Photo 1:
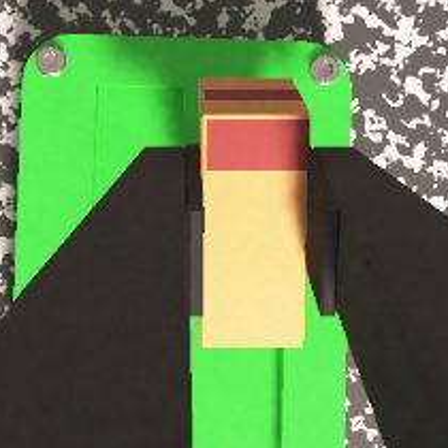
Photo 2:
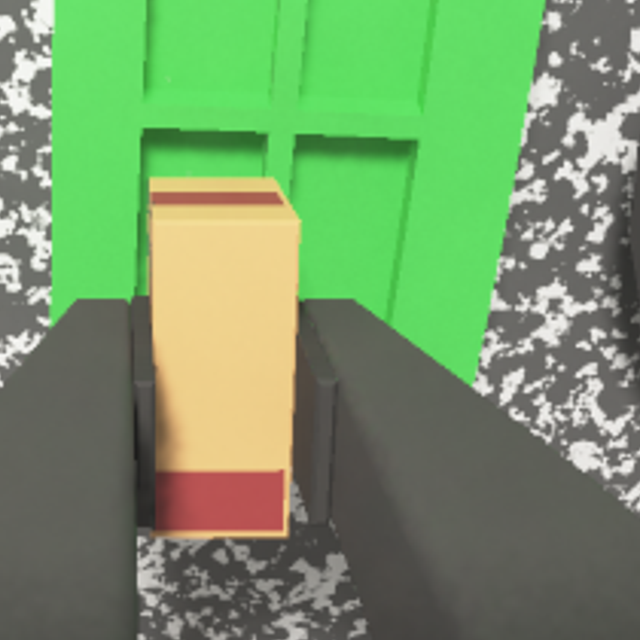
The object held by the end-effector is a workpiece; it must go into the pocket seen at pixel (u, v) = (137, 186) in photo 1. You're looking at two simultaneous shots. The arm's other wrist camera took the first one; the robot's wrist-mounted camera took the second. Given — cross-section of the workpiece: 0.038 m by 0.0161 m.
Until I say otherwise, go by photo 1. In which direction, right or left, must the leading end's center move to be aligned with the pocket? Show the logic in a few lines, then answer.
Leading end at (243,181), pocket at (137,186)
Gap along the axis ≈ 14.1 mm
Pushed straight in, it lands at (237,181)
Its miss has a component of 100.1 px right
Scale that way ≈ 5.2 px/mm
Offset = 100.1 / 5.2 = 19.2 mm
Answer: Left
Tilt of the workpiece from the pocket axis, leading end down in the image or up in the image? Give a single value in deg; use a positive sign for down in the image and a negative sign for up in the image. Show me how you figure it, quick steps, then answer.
Leading end at (243,181)
20 mm back along its center line: (251,219)
If it were straight, that would be at (253,182)
The difference has a component of 37.3 px down in the image
At about 6.29 px/mm, that's 37.3 / 6.29 = 5.9 mm
Its back end leans asin(5.9 / 20) = 17° that way, so its leading end points up in the image
Answer: -17
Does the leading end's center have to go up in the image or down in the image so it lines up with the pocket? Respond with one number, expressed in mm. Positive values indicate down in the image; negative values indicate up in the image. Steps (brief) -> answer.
Leading end at (243,181), pocket at (137,186)
Gap along the axis ≈ 14.1 mm
Pushed straight in, it lands at (237,181)
Its miss has a component of 4.2 px up in the image
Scale that way ≈ 5.21 px/mm
Offset = 4.2 / 5.21 = 0.8 mm
Answer: 0.8
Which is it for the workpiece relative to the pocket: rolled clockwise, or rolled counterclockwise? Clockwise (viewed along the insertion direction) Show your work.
Across its leading end, its midline runs from (198,181) to (288,181)
Matched to the pocket, that would run from (198,180) to (288,183)
So it's rolled about 2° counterclockwise
Answer: Counterclockwise
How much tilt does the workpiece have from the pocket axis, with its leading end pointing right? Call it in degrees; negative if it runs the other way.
1
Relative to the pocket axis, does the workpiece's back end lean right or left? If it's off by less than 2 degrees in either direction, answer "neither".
neither
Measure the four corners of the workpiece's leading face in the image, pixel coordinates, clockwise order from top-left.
(198,77), (291,77), (285,281), (197,281)
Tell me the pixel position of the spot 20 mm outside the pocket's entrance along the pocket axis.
(134,186)
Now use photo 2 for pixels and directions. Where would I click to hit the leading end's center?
(209,319)
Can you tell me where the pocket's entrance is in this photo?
(342,260)
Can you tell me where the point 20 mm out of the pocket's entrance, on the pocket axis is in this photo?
(359,340)
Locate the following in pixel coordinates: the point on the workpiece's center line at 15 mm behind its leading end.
(216,354)
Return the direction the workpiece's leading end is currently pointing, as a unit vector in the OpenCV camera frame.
[0.00, -0.25, 0.97]
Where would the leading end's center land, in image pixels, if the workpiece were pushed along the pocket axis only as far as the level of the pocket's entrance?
(205,264)
